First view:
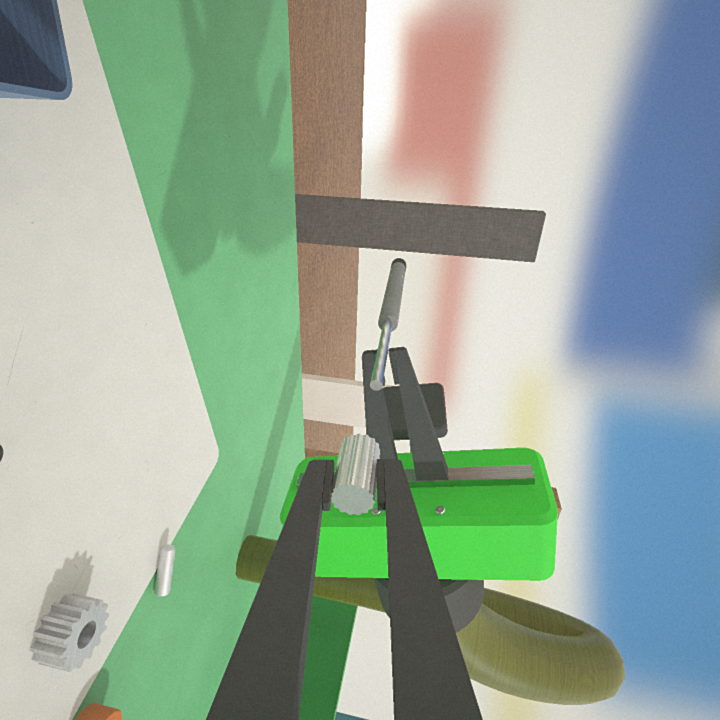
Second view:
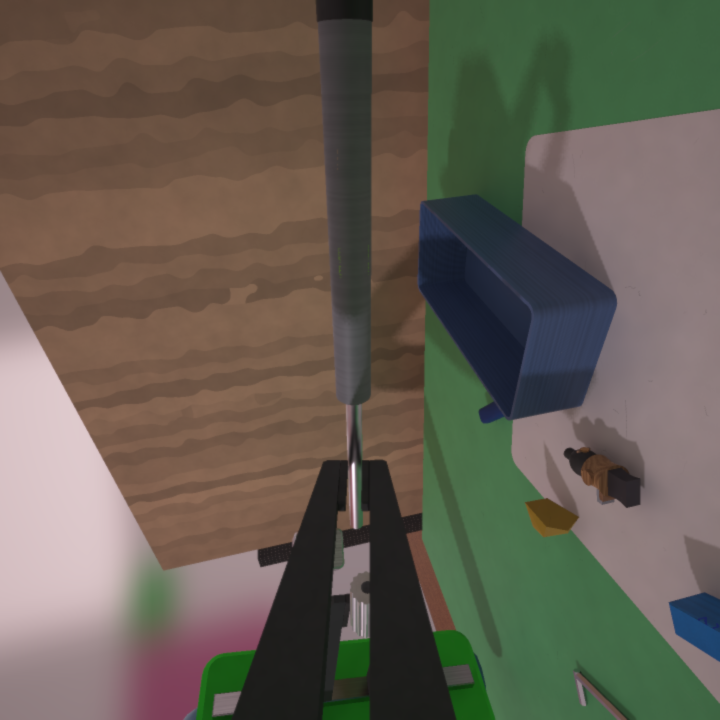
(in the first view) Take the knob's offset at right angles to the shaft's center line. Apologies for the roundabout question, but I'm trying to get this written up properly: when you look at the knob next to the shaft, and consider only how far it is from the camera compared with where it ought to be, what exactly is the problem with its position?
It's too far from the camera
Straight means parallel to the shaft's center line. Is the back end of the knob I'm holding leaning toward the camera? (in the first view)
No.
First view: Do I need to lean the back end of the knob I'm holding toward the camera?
Yes.
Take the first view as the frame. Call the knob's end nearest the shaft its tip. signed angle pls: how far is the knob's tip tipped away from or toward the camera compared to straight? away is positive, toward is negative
-2°
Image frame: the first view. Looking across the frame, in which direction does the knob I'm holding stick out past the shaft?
To the left.
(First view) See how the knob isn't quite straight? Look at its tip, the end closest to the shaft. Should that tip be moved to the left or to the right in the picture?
Right
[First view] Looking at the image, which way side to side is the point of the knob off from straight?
Left
